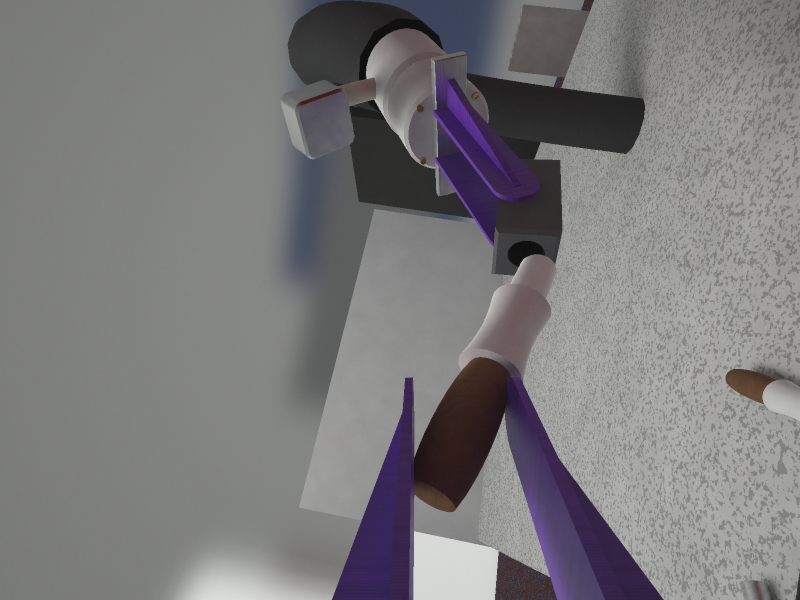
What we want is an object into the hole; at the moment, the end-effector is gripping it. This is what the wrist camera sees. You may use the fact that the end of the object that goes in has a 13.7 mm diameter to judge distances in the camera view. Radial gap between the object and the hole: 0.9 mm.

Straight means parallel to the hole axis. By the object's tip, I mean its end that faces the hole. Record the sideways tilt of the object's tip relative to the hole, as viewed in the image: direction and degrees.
Right, 15°
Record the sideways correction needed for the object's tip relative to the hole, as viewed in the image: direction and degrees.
Left, 15°
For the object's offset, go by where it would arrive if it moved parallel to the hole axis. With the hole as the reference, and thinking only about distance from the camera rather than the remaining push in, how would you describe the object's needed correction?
Further from the camera
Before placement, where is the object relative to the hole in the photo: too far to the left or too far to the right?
It's too far to the right.
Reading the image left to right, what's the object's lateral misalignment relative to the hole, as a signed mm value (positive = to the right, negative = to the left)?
+5 mm
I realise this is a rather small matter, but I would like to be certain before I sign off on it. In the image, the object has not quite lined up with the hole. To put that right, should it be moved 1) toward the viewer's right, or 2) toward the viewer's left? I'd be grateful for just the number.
2
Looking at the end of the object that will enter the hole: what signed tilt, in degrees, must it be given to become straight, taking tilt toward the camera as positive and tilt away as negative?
4°
